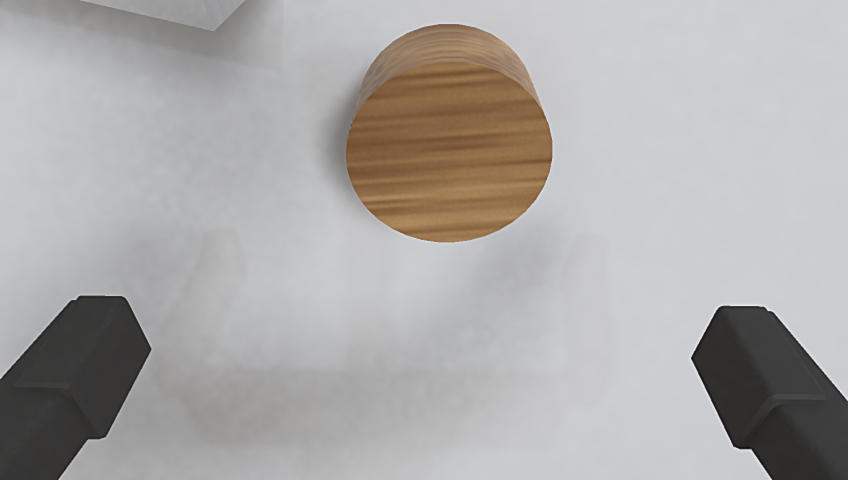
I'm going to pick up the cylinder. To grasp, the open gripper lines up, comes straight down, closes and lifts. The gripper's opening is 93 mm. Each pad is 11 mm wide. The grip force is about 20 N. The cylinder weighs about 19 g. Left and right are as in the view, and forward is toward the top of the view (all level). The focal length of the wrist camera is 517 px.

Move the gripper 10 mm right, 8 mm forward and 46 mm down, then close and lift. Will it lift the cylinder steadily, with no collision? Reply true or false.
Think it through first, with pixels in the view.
Open fingertips: (259, 143) and (674, 150)
Their height above the table: 14 mm
Way in: clear.
The fingers overlap it by 9 mm from their tips.
Width at the pads: 42 mm
Once gripped, the pads press on it head-on.
Weight: about 19 g
Center of mass: (447, 137), 1 mm horizontally from the middle of where it's gripped
The pads can hold that.
Answer: true

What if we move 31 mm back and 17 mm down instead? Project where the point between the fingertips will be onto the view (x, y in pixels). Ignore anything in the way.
(423, 362)

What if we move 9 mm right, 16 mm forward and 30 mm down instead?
(471, 150)

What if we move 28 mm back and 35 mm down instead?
(423, 295)
